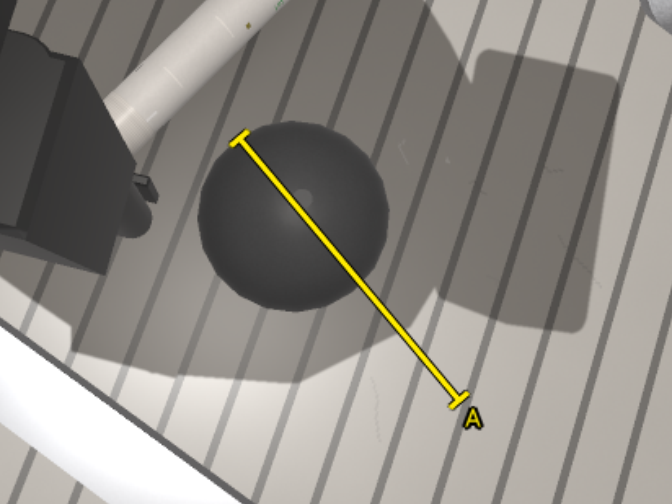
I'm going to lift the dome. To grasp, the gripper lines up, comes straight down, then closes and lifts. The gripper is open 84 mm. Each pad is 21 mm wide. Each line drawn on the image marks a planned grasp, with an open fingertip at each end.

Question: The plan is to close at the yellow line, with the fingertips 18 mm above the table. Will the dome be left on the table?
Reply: Yes
